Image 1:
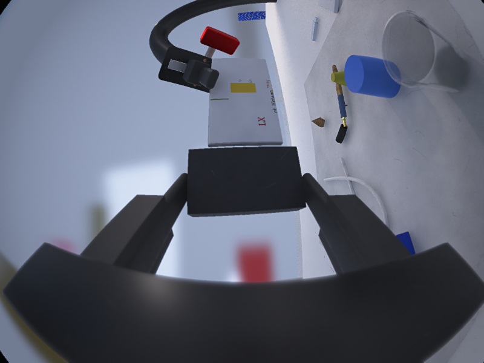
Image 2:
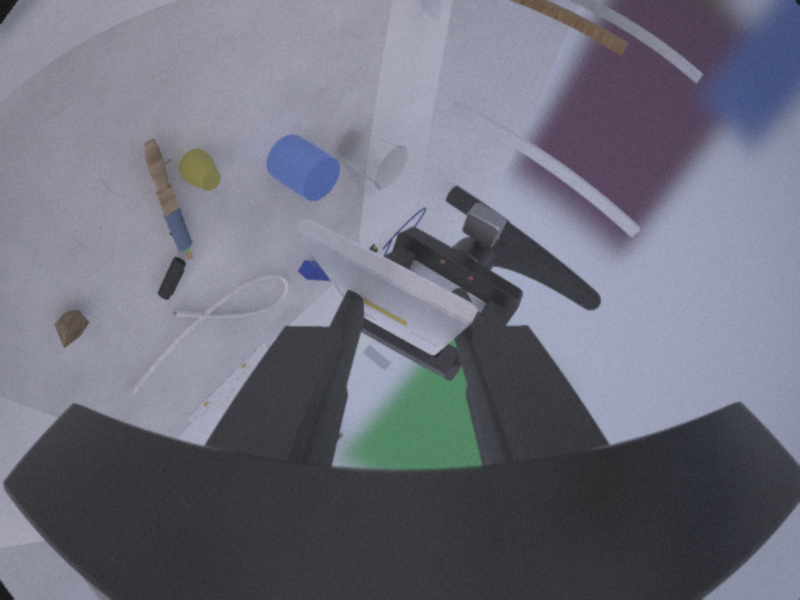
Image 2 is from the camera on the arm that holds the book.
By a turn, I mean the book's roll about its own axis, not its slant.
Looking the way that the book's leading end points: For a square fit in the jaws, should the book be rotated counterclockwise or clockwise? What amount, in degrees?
Counterclockwise, 29.3°
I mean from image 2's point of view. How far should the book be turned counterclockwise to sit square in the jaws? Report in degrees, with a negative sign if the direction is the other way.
29.3
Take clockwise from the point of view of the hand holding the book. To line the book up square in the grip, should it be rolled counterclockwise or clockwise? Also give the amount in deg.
Counterclockwise, 29.3°
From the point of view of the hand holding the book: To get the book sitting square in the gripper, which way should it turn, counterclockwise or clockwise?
Counterclockwise
